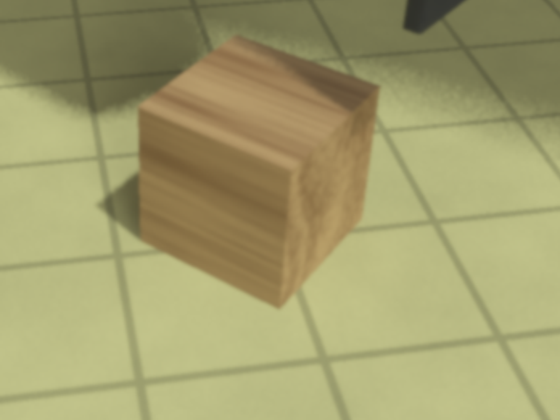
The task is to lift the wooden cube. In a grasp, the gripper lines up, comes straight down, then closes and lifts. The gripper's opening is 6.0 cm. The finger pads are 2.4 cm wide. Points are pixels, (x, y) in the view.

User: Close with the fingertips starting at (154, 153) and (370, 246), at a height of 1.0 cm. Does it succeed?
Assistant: Yes
